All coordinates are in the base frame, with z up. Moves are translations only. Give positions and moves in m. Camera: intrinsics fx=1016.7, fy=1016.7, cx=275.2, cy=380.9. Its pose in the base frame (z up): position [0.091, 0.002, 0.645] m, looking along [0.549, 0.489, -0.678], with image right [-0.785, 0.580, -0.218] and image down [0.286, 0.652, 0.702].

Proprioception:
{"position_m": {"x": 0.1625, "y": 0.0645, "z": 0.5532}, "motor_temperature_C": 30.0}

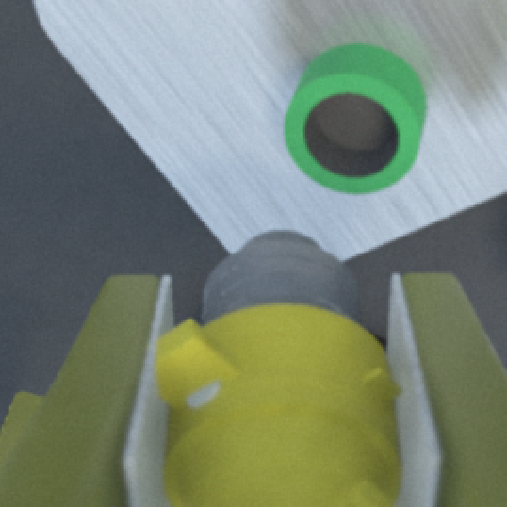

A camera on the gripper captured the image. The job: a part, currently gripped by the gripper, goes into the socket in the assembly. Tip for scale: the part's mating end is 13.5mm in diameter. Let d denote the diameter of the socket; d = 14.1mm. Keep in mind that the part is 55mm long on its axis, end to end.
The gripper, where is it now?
{"x": 0.1625, "y": 0.0645, "z": 0.5532}
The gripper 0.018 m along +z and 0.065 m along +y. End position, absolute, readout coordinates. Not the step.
{"x": 0.1625, "y": 0.1295, "z": 0.5712}
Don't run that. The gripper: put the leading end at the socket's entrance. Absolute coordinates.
{"x": 0.1503, "y": 0.0591, "z": 0.5366}
